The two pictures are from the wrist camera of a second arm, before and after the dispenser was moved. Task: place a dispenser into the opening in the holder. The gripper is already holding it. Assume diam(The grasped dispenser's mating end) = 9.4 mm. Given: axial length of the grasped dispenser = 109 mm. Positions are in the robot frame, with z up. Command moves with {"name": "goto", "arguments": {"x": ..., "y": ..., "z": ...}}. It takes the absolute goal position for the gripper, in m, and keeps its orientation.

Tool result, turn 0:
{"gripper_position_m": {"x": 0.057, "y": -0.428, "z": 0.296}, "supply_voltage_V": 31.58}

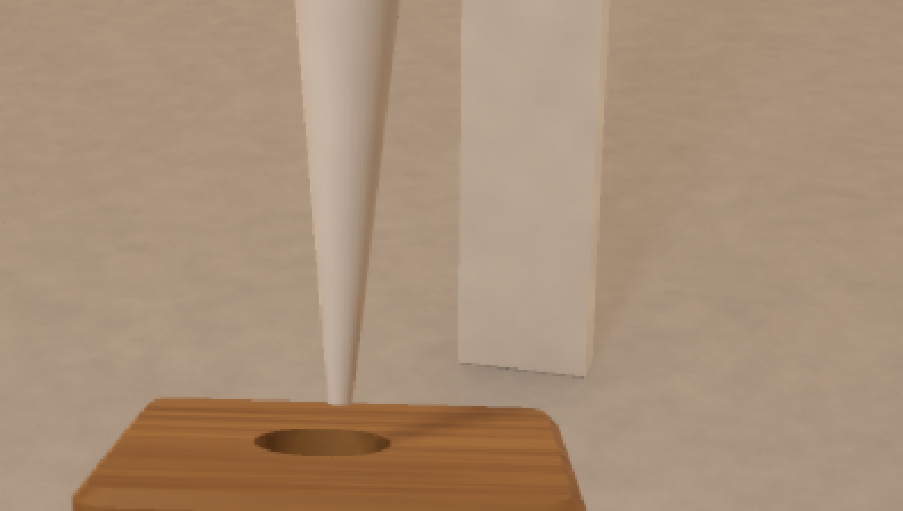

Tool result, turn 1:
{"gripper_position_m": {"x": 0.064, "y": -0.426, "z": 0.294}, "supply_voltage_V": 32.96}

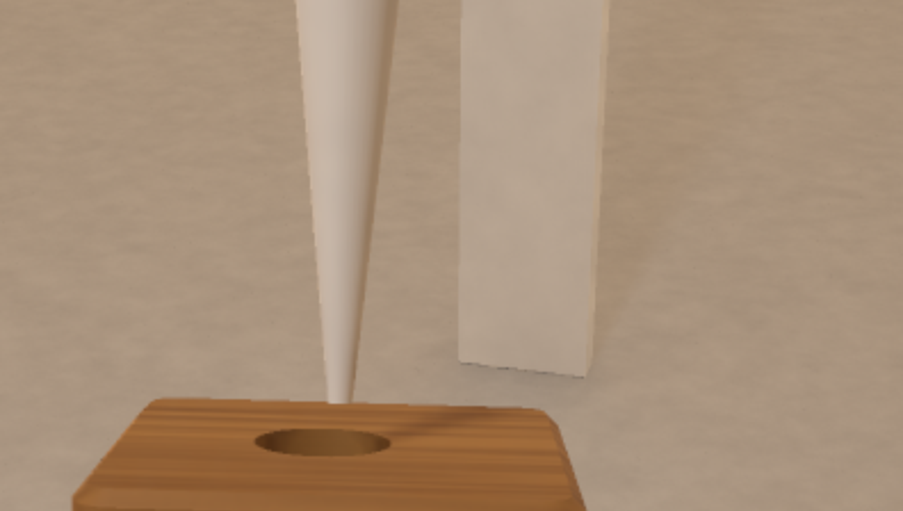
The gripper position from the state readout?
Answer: {"x": 0.064, "y": -0.426, "z": 0.294}
